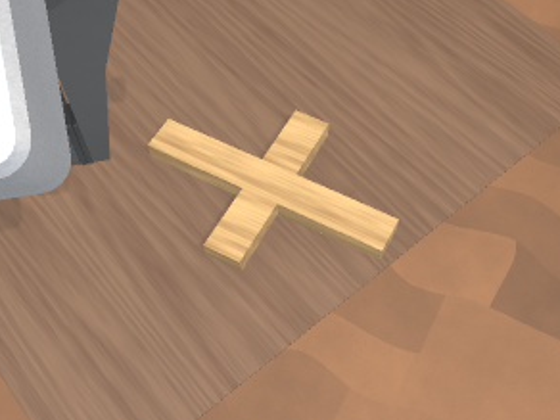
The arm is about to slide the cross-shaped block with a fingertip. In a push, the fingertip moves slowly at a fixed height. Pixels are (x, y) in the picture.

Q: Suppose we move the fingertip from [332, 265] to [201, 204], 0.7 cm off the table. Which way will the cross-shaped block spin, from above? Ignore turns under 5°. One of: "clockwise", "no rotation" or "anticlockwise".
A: clockwise
